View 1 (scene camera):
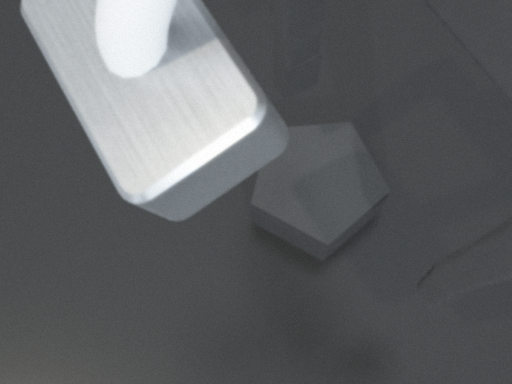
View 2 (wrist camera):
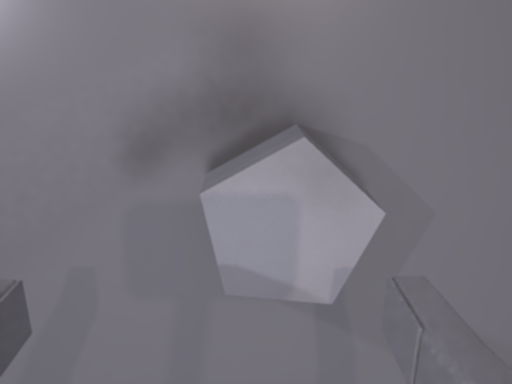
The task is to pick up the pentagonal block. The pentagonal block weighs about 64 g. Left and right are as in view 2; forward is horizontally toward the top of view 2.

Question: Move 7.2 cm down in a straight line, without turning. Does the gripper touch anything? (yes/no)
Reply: yes
